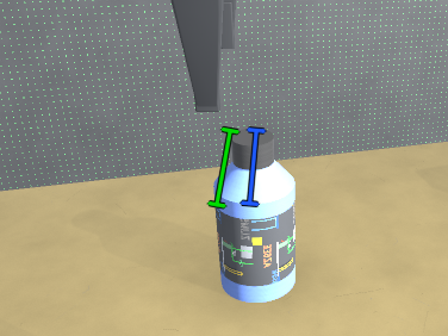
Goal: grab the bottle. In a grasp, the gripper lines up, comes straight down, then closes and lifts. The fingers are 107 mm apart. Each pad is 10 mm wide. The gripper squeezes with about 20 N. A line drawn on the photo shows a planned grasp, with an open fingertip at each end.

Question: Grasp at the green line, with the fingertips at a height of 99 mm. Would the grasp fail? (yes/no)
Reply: yes
